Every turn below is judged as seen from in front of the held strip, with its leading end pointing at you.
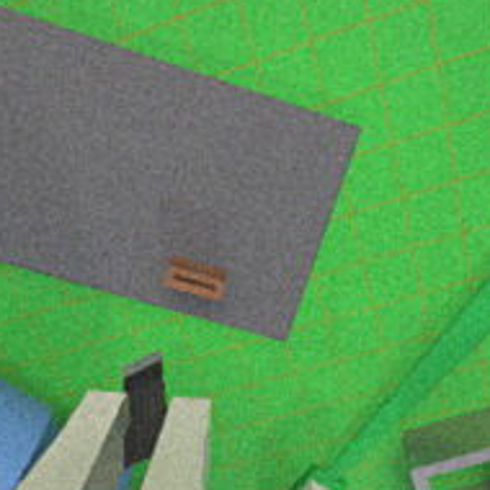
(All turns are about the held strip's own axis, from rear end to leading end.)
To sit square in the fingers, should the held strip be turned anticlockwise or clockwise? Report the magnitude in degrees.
26° anticlockwise

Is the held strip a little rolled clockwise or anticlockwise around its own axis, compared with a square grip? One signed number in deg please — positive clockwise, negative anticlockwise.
26
